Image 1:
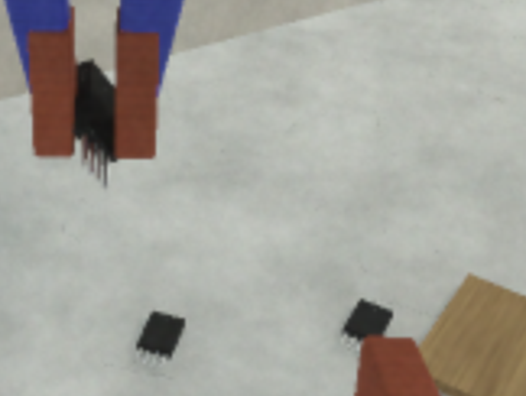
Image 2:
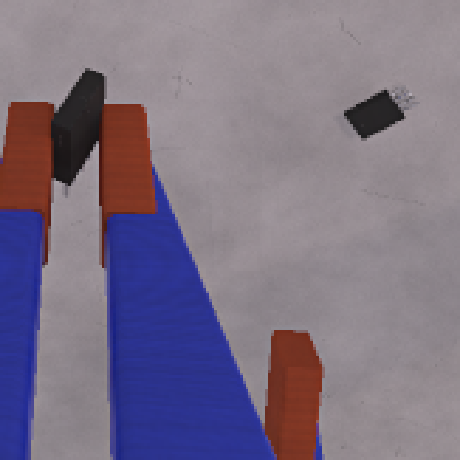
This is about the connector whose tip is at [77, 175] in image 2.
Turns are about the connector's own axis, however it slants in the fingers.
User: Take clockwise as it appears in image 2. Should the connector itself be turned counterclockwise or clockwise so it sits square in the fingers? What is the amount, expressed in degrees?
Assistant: 27 deg counterclockwise
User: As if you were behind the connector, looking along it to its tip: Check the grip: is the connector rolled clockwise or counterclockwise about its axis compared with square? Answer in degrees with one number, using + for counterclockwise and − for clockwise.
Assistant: -27
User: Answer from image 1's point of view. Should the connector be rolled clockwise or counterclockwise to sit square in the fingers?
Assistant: clockwise
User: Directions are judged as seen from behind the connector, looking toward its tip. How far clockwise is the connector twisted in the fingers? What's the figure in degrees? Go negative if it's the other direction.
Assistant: 27
